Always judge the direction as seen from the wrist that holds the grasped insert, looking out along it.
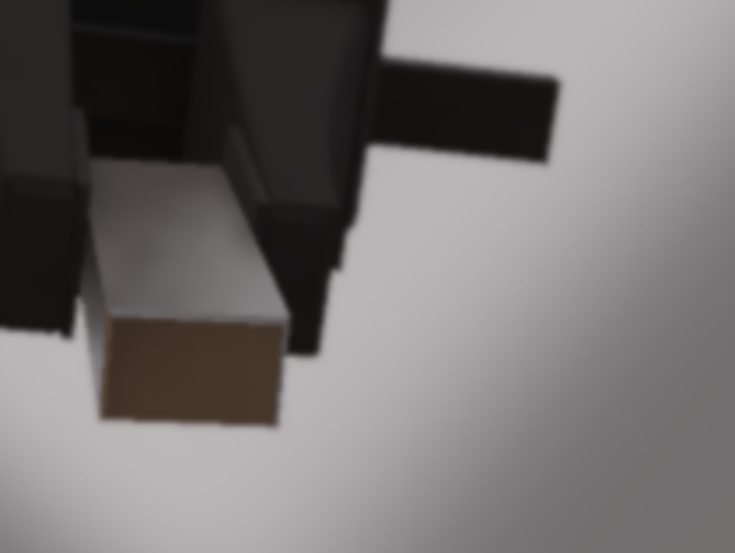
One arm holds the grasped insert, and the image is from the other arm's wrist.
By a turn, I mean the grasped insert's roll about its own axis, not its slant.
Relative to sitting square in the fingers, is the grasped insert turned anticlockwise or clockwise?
Clockwise

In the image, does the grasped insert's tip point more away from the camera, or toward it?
Toward
